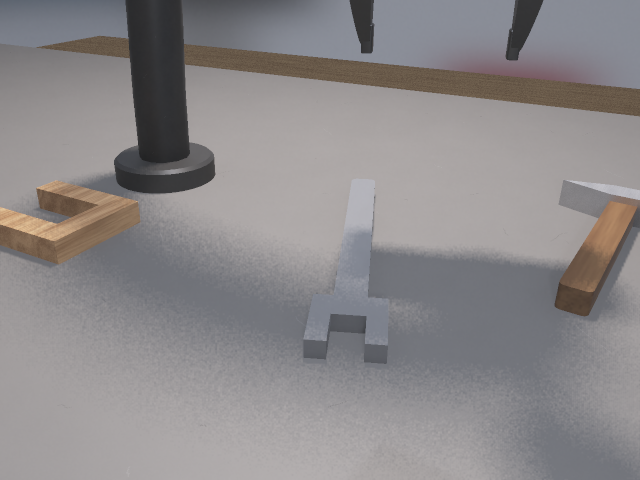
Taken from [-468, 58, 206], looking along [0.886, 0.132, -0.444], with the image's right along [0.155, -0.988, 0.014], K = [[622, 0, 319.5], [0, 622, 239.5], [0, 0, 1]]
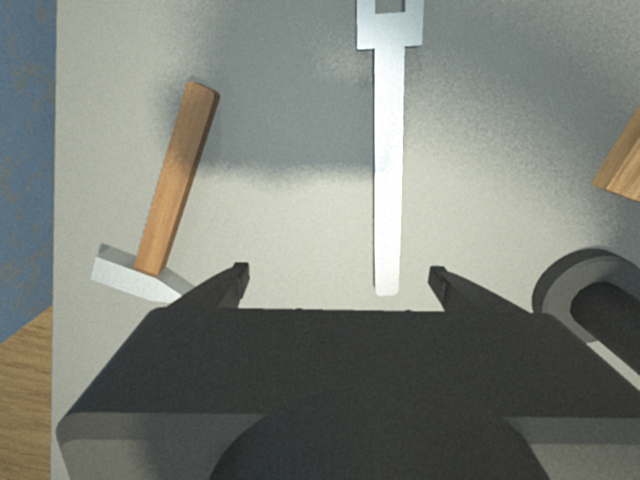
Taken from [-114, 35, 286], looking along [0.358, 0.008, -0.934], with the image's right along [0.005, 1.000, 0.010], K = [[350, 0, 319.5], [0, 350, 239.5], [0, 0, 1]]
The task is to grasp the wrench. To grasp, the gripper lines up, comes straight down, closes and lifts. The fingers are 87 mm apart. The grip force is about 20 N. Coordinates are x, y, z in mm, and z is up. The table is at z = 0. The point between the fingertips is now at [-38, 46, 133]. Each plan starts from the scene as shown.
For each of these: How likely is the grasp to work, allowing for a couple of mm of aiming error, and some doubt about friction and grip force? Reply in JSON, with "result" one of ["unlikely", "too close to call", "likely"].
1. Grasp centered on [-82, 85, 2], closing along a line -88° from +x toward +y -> {"result": "likely"}
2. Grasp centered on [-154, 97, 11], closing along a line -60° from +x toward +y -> {"result": "unlikely"}
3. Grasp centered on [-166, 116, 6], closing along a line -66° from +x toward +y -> {"result": "unlikely"}
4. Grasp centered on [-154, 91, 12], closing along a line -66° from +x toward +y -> {"result": "unlikely"}
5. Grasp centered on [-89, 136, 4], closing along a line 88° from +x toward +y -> {"result": "unlikely"}
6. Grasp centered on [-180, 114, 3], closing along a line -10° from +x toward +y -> {"result": "unlikely"}
